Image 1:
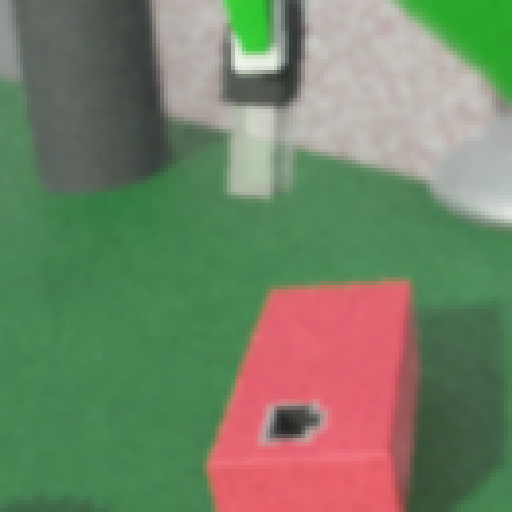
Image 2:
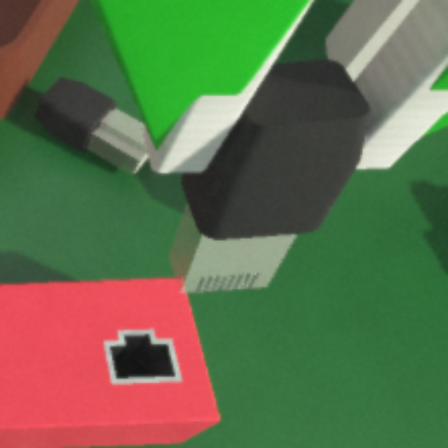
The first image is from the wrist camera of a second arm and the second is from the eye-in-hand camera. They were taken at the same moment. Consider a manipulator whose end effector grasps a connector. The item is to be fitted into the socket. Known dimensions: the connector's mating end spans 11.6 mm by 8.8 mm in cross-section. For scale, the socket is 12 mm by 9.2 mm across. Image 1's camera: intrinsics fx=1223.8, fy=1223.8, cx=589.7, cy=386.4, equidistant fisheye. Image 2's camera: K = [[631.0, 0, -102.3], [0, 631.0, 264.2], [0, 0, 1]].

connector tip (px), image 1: (255, 189)
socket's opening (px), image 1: (289, 422)
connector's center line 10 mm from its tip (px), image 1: (258, 130)
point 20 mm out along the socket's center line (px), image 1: (273, 320)
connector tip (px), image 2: (215, 272)
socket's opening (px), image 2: (142, 361)
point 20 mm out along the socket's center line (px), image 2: (178, 324)
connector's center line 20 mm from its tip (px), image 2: (259, 175)
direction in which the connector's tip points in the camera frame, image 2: [0.14, 0.59, 0.80]
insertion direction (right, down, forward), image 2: [0.03, 0.46, 0.89]
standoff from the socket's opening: 43 mm
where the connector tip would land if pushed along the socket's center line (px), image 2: (127, 365)
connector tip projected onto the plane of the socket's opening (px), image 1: (287, 413)

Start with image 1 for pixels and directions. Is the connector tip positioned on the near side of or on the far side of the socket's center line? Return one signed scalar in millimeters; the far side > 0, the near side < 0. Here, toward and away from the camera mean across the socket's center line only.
+3

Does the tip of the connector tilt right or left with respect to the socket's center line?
left

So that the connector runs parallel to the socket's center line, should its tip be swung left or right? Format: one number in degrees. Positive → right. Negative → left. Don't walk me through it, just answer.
+10

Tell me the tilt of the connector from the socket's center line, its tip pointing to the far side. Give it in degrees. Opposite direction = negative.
-5

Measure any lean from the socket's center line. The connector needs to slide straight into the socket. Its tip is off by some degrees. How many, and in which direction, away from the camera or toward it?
5 degrees, toward the camera.

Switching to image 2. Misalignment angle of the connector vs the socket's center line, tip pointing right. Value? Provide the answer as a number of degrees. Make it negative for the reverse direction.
+7

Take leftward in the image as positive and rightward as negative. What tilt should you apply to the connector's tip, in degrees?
7°

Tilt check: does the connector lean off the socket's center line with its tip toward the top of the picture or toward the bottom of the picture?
down

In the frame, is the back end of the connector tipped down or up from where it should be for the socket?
up
